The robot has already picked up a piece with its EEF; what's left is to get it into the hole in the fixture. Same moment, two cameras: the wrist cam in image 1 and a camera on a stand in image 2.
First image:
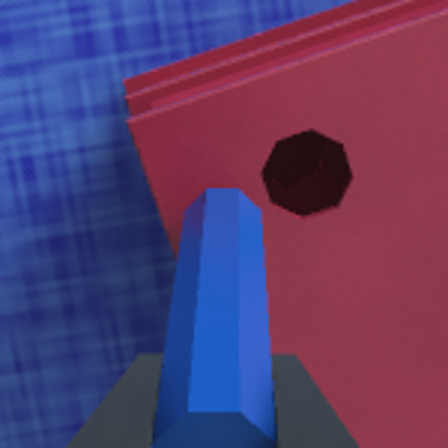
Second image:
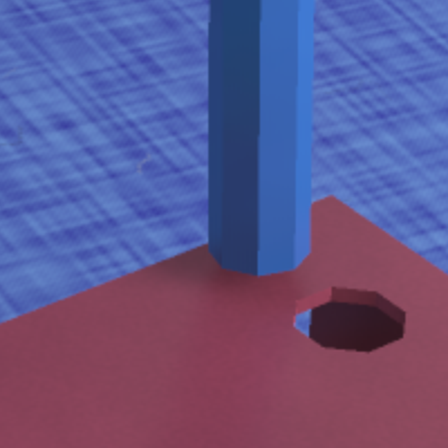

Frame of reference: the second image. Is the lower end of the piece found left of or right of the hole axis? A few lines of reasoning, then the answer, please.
Tip at [259, 251], hole at [350, 319]
Gap along the axis ≈ 2.4 mm
Pushed straight in, it lands at [257, 269]
Its miss has a component of 96.2 px left
Scale that way ≈ 9.0 px/mm
Offset = 96.2 / 9.0 = 10.7 mm
=> left
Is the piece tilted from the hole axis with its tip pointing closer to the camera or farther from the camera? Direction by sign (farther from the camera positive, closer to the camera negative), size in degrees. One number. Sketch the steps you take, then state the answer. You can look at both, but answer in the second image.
If it were straight, the piece would be seen about 57° from end-on
It's seen about 62° from end-on
Its rear end leans 62 - 57 = 5° farther from the camera, so its tip points closer to the camera
=> -5
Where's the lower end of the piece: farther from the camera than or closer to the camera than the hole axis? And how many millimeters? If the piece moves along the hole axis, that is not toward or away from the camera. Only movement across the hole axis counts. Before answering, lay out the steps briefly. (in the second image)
The second image: tip at [259, 251], hole at [350, 319]
The first image: tip at [222, 225], hole at [307, 175]
Let g be the gap along the axis, d the offset away from the second image's camera, and s the offset to the right in the second image
s ≈ -10.7 mm
In the second image it looks 6.5 mm out along the axis: 0.83 g + 0.56 d + 0.01 s = 6.5
In the first image it looks -0.7 mm out along the axis: 0.26 g - 0.82 d - 0.51 s = -0.7
Solving: g = 2.4 mm, d = 8.3 mm
=> 8.3 mm farther
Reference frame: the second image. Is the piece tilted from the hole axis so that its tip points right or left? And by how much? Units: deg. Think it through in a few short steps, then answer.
Tip at [259, 251]
20 mm back along its center line: [260, 90]
If it were straight, that would be at [271, 97]
The difference has a component of 11.2 px left
At about 9.17 px/mm, that's 11.2 / 9.17 = 1.2 mm
Its rear end leans asin(1.2 / 20) = 3° that way, so its tip points right
=> 3° right
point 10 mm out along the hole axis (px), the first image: [318, 191]
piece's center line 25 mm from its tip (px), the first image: [220, 282]
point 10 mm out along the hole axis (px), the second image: [357, 242]
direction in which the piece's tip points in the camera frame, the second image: [-0.02, 0.90, 0.44]
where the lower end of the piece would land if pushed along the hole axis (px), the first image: [221, 221]
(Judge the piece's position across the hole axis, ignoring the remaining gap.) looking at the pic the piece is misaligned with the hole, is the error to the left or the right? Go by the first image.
to the left
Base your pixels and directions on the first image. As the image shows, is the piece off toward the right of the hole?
No
